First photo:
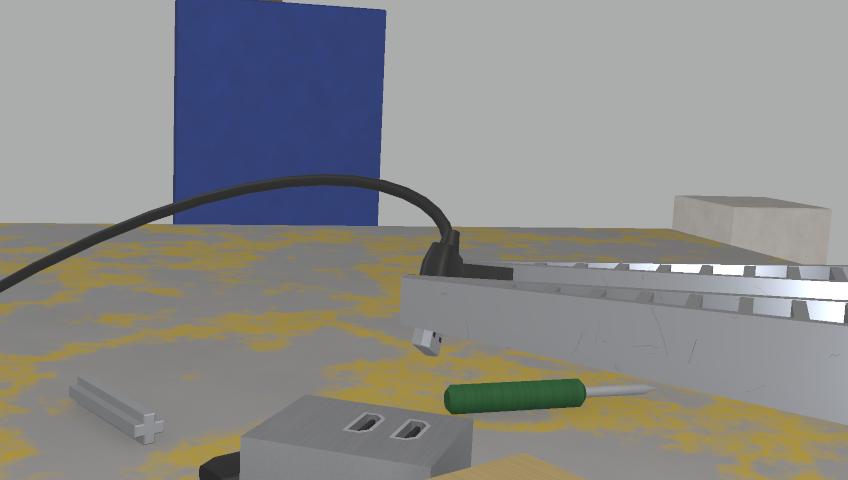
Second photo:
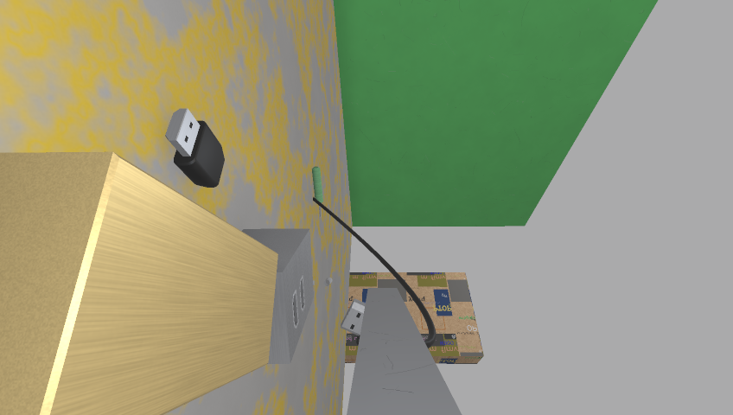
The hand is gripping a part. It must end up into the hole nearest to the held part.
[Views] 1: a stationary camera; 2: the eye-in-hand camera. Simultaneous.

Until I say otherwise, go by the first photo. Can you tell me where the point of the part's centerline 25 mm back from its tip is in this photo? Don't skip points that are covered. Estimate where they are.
(445, 264)

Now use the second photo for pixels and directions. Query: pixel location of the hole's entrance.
(295, 310)

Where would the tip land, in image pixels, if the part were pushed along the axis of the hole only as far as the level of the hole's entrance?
(293, 313)

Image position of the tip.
(346, 314)

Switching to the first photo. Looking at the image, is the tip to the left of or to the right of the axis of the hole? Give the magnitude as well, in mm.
right, 2.8 mm

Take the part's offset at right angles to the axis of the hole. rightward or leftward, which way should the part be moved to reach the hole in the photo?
leftward

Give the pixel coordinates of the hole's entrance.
(412, 429)

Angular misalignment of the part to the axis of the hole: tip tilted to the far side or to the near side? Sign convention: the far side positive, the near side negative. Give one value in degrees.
-24.3

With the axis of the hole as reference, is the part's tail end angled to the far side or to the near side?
far side

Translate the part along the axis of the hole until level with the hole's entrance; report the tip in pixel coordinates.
(422, 431)

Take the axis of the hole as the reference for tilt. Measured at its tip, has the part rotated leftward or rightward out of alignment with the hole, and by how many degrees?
Leftward, 9.6°

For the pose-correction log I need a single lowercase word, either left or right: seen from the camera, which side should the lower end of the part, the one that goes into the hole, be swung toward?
right

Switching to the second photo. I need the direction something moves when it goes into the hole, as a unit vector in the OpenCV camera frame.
[-1.00, 0.00, 0.02]

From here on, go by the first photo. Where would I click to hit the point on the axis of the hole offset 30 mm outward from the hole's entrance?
(417, 324)

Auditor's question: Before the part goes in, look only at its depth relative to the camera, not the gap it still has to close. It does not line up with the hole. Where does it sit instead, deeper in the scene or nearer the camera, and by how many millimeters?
Nearer the camera, 1.2 mm

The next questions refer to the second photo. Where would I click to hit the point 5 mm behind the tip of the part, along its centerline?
(357, 318)

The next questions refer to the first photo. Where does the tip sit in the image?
(426, 351)

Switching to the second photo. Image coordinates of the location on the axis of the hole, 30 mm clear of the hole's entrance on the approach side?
(363, 310)

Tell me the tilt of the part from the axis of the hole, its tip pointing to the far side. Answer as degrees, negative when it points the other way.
-12.8

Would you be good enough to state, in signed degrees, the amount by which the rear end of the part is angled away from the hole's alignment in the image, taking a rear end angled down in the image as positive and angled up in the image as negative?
+22.8°
